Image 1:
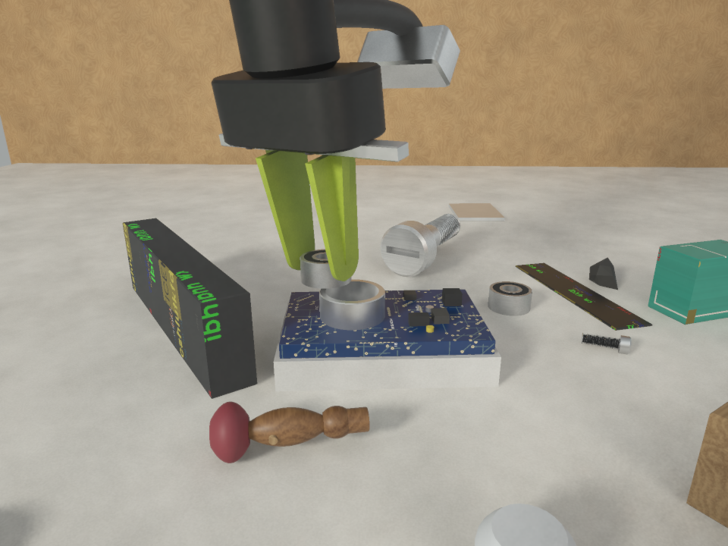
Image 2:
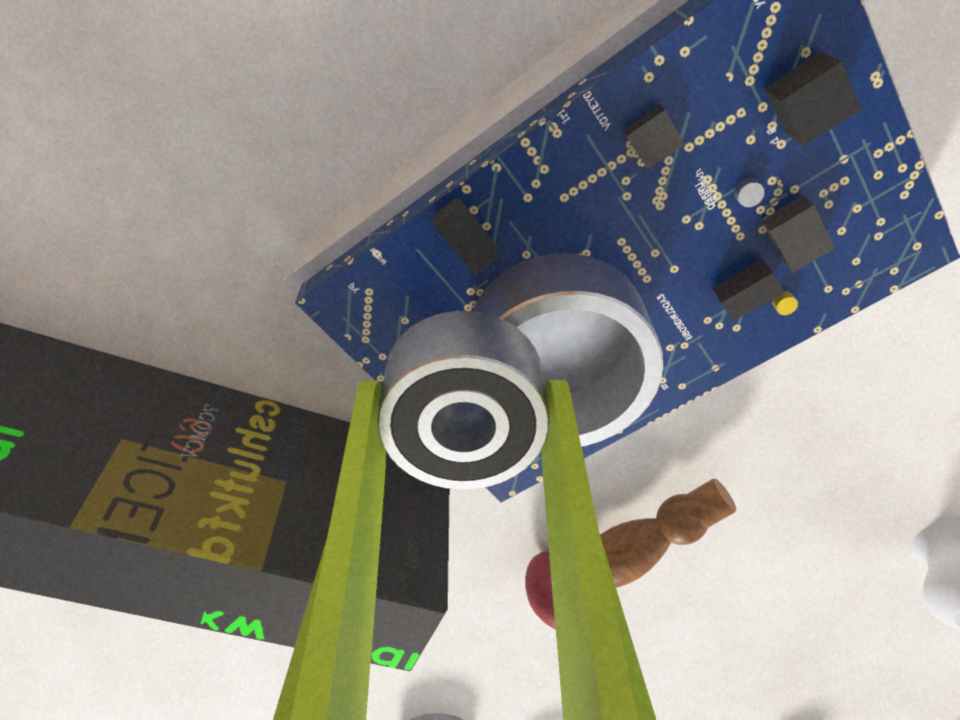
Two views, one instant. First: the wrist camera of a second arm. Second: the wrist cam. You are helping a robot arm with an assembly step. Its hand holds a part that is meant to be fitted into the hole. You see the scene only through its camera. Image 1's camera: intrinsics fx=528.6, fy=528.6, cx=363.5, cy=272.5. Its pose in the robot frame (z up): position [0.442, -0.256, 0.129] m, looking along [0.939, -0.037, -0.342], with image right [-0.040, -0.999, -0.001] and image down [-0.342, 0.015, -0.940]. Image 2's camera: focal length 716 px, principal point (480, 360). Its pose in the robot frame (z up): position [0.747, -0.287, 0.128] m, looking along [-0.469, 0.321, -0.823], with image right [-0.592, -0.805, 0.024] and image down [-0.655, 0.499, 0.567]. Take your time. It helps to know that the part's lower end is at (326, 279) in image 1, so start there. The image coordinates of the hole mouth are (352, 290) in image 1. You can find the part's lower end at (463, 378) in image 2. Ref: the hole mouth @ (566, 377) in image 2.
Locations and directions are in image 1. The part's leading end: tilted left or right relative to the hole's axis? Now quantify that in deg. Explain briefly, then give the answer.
Leading end at (326, 279)
10 mm back along its center line: (325, 260)
If it were straight, that would be at (325, 260)
The difference has a component of 0.0 px left
At about 2.01 px/mm, that's 0.0 / 2.01 = 0.0 mm
Its rear end leans asin(0.0 / 10) = 0° that way
Final answer: 0°
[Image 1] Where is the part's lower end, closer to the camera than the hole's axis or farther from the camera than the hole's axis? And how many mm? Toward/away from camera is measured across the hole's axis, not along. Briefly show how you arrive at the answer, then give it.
Image 1: leading end at (326, 279), hole at (352, 290)
Image 2: leading end at (463, 378), hole at (566, 377)
Let g be the gap along the axis, d the offset away from image 1's camera, and s the offset to the right in image 1
s ≈ -12.7 mm
In image 1 it looks 5.7 mm out along the axis: 0.93 g + 0.37 d + 0.01 s = 5.7
In image 2 it looks -3.1 mm out along the axis: 0.6 g - 0.73 d - 0.32 s = -3.1
Solving: g = 1.8 mm, d = 11.3 mm
Final answer: farther, 11.3 mm
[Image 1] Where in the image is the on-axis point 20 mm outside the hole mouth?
(351, 251)
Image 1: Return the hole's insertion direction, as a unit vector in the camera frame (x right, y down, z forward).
[0.00, 0.94, 0.34]
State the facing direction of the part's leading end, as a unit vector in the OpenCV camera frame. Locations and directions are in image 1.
[0.00, 0.94, 0.33]
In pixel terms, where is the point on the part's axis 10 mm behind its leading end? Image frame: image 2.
(463, 417)
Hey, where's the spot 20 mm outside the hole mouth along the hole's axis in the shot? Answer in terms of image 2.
(583, 460)
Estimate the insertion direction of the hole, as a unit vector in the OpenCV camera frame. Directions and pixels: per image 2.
[-0.02, -0.57, 0.82]
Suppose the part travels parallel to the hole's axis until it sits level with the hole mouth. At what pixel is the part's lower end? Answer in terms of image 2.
(463, 372)
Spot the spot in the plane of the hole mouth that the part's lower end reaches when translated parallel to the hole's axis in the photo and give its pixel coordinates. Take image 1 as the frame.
(326, 282)
